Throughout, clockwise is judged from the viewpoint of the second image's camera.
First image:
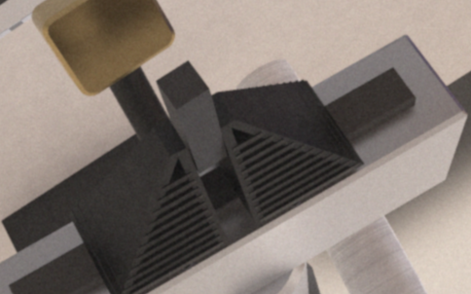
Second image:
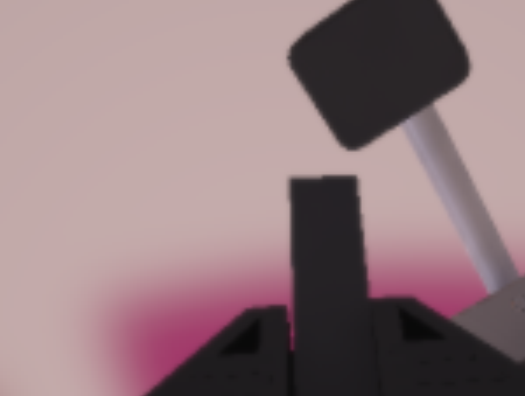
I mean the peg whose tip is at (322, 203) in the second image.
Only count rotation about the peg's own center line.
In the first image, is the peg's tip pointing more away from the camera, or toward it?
toward
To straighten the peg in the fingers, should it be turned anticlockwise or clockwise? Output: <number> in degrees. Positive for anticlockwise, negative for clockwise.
4.0
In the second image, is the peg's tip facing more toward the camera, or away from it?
away
